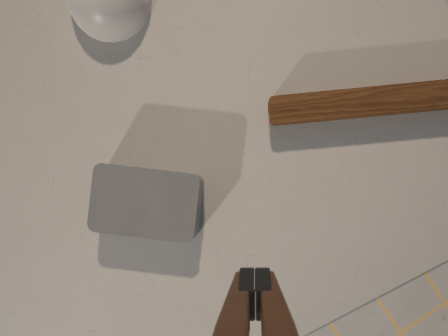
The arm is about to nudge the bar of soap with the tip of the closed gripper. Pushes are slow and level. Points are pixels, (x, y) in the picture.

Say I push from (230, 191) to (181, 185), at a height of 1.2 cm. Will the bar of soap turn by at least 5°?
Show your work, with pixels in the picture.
In the picture, it goes mostly left.
The center of mass is at (147, 202).
The push's line passes above the center of mass.
Pushing left, above the center of mass, turns it counterclockwise.
Answer: Yes
